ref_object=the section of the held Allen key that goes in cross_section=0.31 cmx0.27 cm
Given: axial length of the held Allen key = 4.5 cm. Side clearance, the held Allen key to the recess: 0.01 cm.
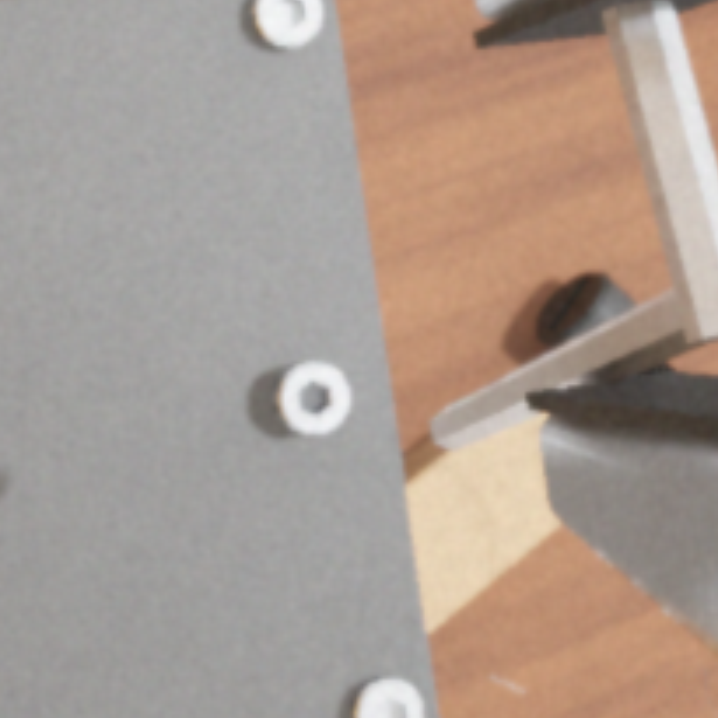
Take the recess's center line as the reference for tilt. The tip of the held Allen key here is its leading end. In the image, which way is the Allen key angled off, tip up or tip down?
Tip down
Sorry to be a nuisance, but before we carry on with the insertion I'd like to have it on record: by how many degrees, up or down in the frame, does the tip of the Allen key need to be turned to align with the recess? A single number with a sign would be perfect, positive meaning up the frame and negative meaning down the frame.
+12.7°
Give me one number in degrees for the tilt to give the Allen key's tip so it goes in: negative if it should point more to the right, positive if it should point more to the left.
+2.7°
